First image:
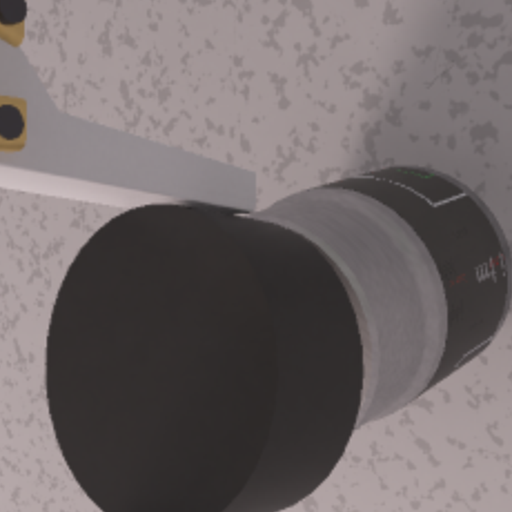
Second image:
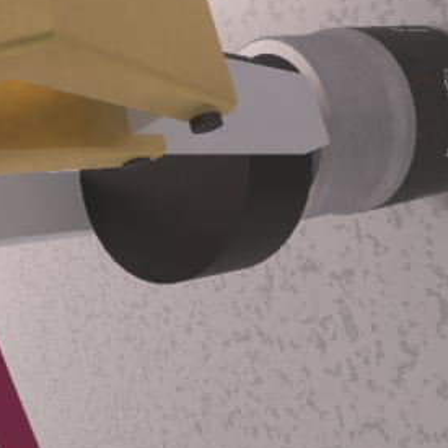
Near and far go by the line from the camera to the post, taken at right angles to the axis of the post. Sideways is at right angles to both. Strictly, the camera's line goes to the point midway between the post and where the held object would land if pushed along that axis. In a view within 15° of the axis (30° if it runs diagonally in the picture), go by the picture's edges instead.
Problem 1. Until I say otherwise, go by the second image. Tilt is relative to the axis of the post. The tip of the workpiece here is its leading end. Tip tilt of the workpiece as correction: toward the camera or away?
As correction, the tip should be tilted 16° toward the camera.

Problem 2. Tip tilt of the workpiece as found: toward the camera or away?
As found, the tip is tilted 16° away from the camera.

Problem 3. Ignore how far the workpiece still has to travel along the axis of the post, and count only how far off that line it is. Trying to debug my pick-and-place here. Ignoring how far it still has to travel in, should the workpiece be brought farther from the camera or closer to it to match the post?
Farther

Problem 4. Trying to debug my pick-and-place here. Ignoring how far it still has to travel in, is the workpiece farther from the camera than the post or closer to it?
Closer

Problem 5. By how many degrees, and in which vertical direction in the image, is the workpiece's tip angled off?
6° down

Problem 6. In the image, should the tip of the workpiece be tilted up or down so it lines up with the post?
up

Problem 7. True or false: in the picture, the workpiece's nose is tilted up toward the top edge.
False

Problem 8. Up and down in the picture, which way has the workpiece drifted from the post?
Down

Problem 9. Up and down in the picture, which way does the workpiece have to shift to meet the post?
Up

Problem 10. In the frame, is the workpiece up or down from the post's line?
It's down from the line in the frame.
